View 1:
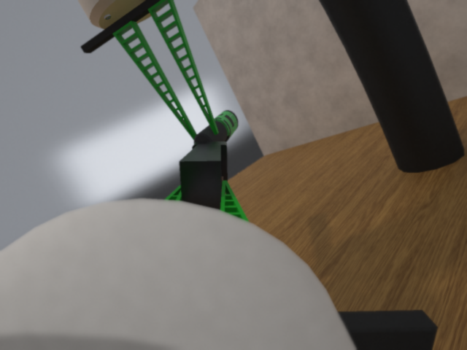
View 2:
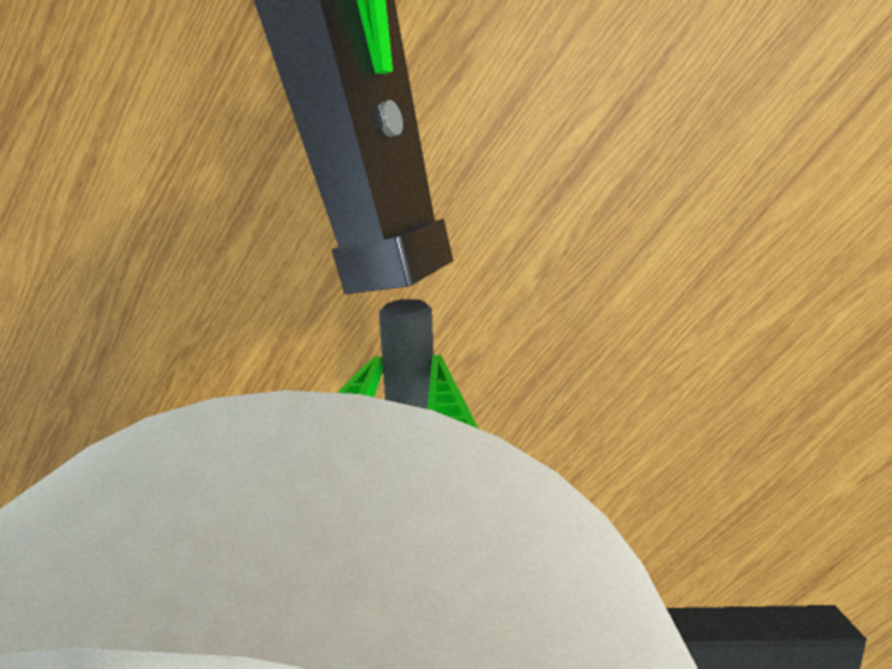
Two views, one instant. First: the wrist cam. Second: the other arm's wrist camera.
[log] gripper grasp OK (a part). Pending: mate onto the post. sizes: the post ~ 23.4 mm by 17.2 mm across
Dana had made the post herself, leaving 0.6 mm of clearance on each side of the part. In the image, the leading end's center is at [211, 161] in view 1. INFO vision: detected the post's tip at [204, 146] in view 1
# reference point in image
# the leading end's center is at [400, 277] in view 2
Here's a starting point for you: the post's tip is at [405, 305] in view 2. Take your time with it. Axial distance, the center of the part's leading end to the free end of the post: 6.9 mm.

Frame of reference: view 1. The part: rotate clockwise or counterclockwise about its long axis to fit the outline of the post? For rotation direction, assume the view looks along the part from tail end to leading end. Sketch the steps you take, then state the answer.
Across its leading end, its midline runs from [195, 161] to [227, 161]
Matched to the post, that would run from [197, 168] to [225, 154]
So it's rolled about 26° clockwise
So: counterclockwise
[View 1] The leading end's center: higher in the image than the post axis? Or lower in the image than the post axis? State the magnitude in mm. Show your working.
Leading end at [211, 161], post at [204, 146]
Gap along the axis ≈ 6.9 mm
Pushed straight on, it lands at [213, 158]
Its miss has a component of 12.0 px toward the bottom of the picture
Scale that way ≈ 1.12 px/mm
Offset = 12.0 / 1.12 = 10.7 mm
So: 10.7 mm lower
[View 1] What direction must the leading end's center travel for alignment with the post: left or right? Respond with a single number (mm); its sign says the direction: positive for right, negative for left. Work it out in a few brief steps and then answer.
Leading end at [211, 161], post at [204, 146]
Gap along the axis ≈ 6.9 mm
Pushed straight on, it lands at [213, 158]
Its miss has a component of 8.8 px right
Scale that way ≈ 1.14 px/mm
Offset = 8.8 / 1.14 = 7.7 mm
So: -7.7
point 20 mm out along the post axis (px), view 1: [197, 152]
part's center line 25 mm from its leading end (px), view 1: [209, 168]
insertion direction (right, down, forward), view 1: [0.17, -0.35, 0.92]
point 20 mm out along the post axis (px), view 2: [401, 243]
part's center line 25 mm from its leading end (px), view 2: [382, 203]
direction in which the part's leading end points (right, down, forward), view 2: [0.23, 0.93, 0.29]
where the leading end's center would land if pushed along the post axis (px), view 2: [402, 296]
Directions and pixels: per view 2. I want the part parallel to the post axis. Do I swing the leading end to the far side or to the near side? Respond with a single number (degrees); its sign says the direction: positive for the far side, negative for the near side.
+1
